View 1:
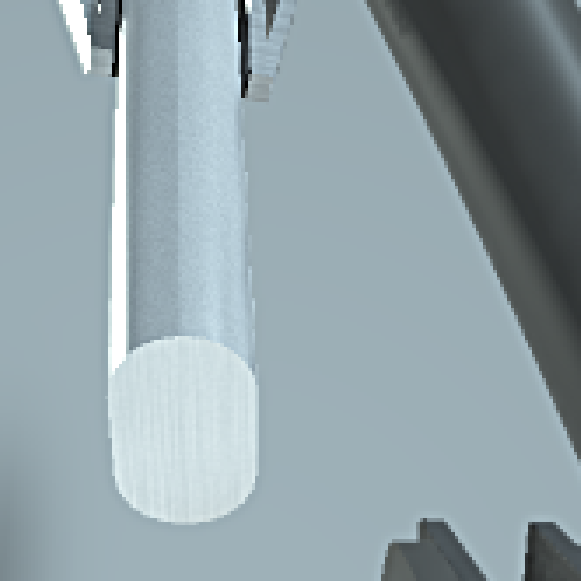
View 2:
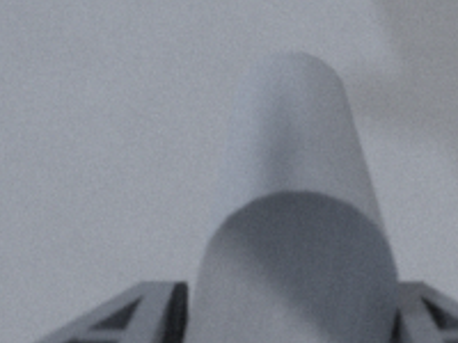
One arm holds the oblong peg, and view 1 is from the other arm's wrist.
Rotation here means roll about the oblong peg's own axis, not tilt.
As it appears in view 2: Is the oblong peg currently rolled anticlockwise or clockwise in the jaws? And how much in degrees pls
clockwise, 11.4 deg

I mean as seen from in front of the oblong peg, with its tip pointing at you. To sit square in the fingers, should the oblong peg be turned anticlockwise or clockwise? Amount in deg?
clockwise, 11.4 deg

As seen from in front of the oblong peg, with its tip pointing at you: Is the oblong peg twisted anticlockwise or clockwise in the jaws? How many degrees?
anticlockwise, 11.4 deg

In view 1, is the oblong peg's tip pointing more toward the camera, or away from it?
toward

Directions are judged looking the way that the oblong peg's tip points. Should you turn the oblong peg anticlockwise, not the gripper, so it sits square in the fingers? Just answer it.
yes
